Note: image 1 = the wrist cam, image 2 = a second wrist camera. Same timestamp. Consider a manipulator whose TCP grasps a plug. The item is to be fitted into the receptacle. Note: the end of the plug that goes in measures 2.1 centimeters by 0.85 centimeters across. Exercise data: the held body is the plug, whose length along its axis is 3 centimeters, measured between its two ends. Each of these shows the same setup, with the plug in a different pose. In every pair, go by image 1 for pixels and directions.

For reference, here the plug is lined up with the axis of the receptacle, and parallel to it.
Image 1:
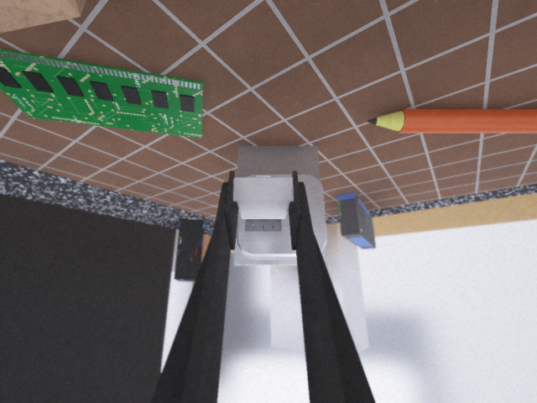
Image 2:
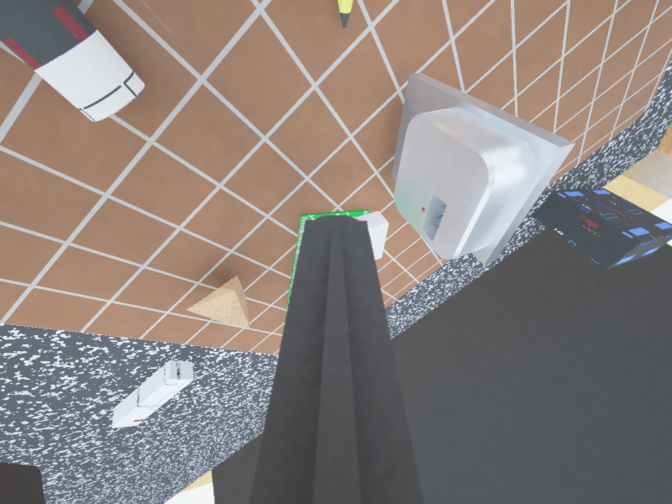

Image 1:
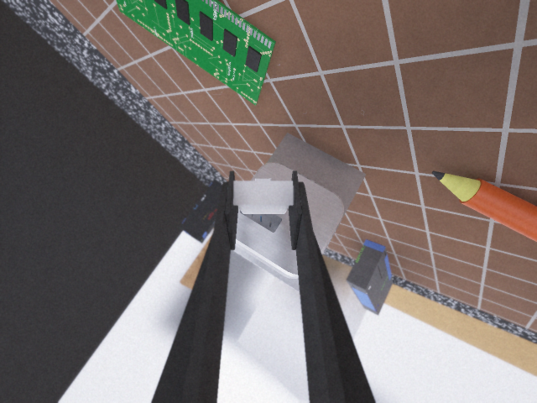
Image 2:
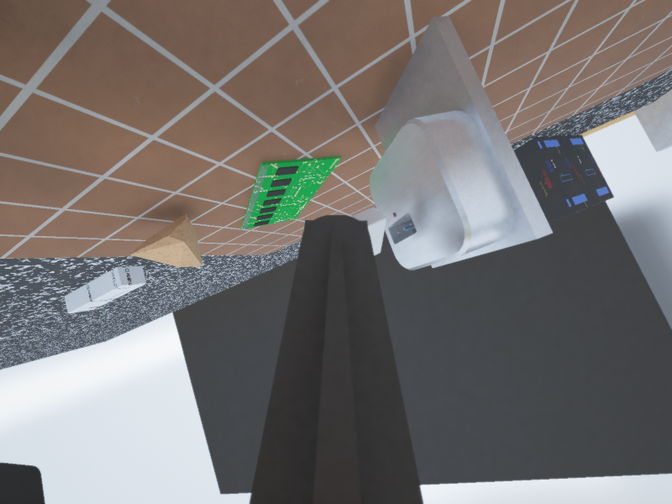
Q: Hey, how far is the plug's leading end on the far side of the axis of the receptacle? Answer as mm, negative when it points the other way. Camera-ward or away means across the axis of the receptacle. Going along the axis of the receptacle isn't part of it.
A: 2.2
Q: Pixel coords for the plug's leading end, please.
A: [263, 205]
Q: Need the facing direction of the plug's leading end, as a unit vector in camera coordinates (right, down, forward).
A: [0.01, 0.18, 0.98]

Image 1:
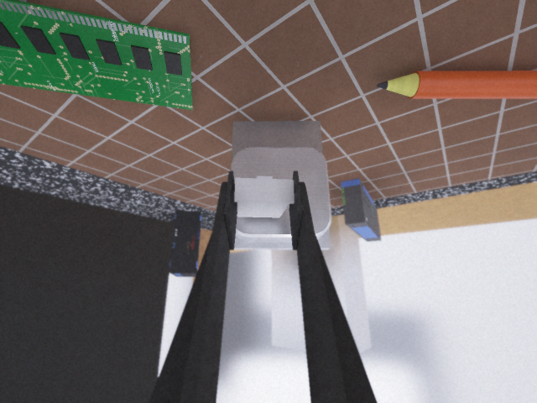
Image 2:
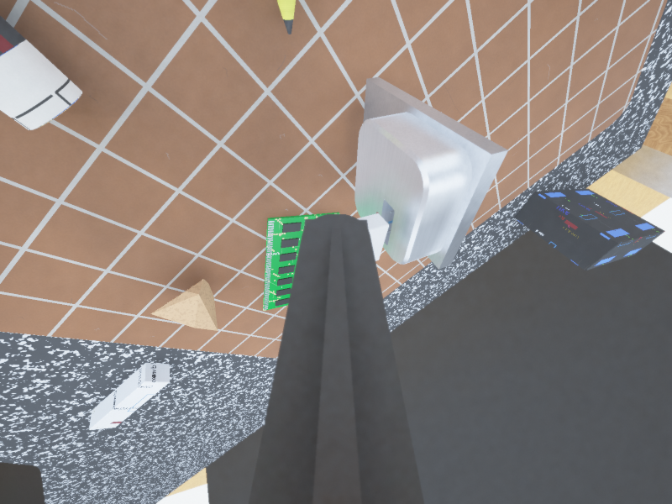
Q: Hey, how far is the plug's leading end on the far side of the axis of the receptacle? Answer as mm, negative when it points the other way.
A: -6.2
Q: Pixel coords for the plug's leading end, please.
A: [258, 208]
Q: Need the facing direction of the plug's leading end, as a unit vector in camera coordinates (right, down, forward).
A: [-0.09, 0.27, 0.96]

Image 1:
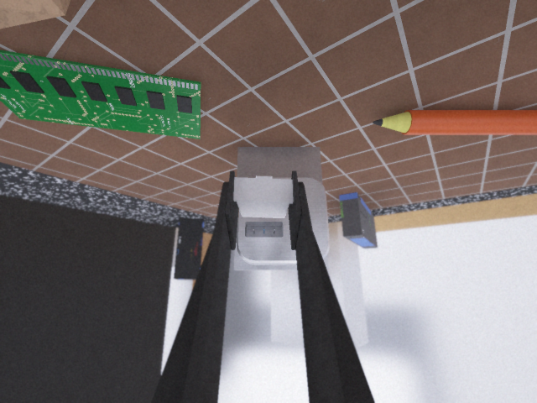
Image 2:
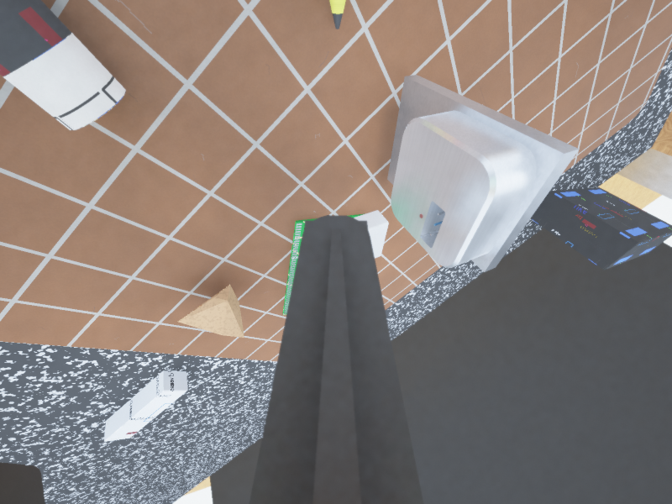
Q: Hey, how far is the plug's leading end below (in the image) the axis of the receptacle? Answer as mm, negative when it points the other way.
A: -5.2
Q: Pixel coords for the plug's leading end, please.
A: [263, 209]
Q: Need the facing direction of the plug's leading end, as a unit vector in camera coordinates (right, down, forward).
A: [0.00, 0.28, 0.96]
